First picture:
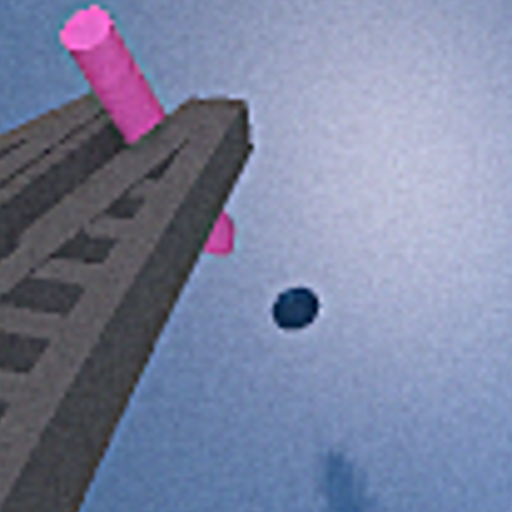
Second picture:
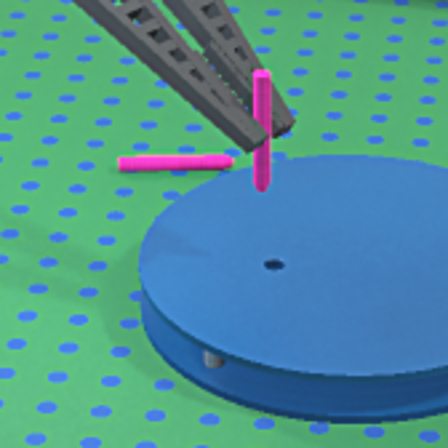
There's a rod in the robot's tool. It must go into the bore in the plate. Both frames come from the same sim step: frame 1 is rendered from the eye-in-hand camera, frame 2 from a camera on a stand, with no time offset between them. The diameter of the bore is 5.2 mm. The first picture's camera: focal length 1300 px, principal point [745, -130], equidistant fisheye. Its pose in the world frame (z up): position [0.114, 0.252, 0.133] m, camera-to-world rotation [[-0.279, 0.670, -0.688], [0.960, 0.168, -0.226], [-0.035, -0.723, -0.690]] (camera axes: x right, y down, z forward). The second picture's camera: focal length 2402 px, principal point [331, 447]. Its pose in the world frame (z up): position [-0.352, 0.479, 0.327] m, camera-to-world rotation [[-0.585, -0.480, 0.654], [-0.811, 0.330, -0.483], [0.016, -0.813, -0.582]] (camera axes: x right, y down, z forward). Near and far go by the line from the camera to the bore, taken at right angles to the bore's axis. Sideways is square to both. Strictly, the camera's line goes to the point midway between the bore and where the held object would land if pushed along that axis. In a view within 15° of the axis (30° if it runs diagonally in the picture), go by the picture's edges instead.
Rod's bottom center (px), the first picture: [223, 246]
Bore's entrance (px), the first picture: [295, 308]
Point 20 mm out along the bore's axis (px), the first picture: [231, 209]
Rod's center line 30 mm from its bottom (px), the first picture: [94, 43]
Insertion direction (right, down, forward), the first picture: [0.04, 0.72, 0.69]
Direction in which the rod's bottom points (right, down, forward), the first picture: [0.04, 0.72, 0.69]
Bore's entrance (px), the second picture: [274, 264]
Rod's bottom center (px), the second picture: [261, 190]
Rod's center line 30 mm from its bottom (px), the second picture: [261, 80]
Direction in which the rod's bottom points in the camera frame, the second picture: [-0.02, 0.81, 0.58]
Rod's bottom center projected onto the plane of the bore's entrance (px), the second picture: [261, 259]
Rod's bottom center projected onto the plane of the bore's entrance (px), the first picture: [289, 341]
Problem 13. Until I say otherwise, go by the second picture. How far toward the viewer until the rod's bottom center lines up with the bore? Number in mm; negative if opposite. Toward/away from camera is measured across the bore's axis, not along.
+2.5
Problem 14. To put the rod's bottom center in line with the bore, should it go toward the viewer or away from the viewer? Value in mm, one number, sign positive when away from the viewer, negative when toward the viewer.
-2.5
